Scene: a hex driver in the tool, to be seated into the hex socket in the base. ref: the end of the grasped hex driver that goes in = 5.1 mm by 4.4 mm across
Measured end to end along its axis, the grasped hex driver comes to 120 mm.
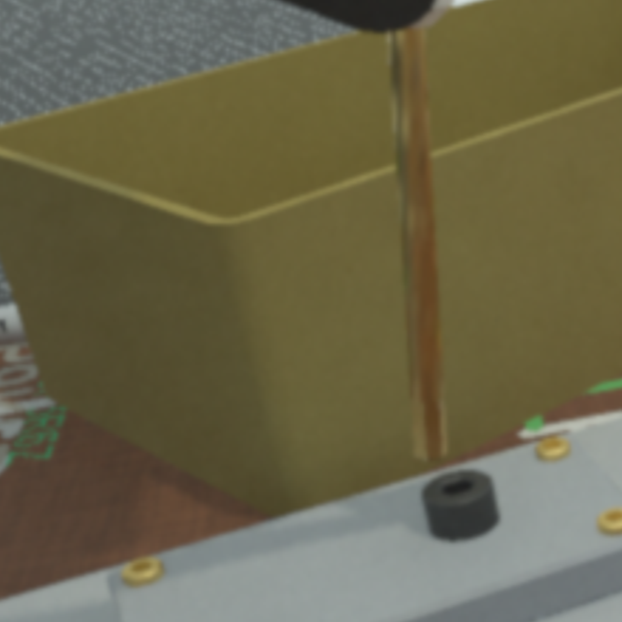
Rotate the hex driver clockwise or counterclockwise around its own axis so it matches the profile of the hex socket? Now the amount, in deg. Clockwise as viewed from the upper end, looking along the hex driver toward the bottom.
Unclear from this view: somewhere between 7° clockwise and 33° counterclockwise. I'd look again from closer, or from another side.
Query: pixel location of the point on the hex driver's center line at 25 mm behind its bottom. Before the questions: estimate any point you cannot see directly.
[422, 306]
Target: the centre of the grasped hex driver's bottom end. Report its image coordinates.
[431, 455]
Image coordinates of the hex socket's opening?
[456, 485]
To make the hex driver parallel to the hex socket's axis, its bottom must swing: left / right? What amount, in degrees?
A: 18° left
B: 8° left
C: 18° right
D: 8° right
D
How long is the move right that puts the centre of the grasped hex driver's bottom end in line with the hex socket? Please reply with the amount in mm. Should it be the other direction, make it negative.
2.9
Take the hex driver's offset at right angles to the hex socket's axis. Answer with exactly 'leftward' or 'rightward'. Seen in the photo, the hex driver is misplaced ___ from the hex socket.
leftward
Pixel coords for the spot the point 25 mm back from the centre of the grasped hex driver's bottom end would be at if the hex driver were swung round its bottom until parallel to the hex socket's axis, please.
[399, 309]
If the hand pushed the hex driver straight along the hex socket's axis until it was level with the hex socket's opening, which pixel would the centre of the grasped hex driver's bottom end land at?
[439, 492]
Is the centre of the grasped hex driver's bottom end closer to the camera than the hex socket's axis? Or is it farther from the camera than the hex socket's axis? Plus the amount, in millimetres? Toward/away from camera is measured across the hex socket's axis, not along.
1.3 mm closer
